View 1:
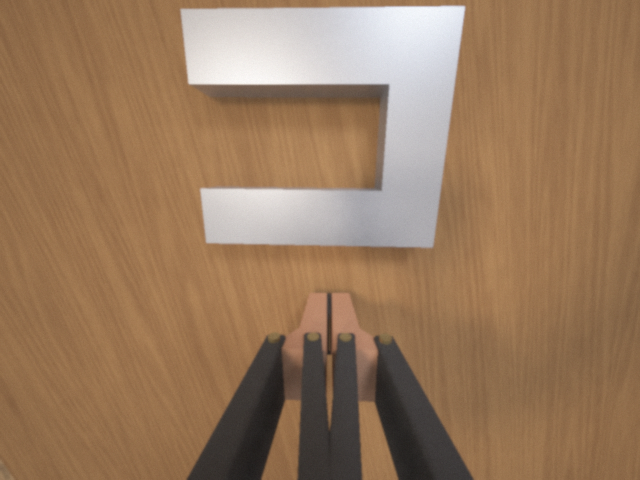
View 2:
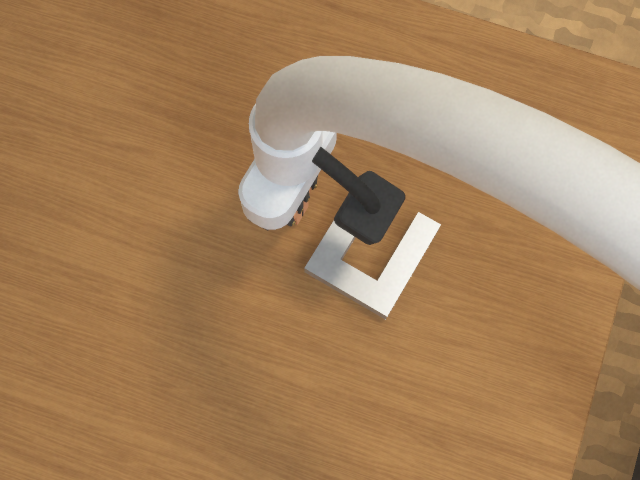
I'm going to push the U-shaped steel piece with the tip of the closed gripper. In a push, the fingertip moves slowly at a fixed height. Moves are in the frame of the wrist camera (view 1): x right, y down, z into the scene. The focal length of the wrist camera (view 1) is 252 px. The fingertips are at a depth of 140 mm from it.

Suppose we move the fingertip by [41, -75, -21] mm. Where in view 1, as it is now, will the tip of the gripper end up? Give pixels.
[419, 167]

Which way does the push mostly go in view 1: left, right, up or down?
up

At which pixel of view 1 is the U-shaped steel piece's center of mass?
[334, 142]

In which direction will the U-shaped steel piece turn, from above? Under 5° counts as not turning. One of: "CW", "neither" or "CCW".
CCW

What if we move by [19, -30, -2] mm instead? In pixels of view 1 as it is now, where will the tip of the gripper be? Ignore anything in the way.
[364, 259]
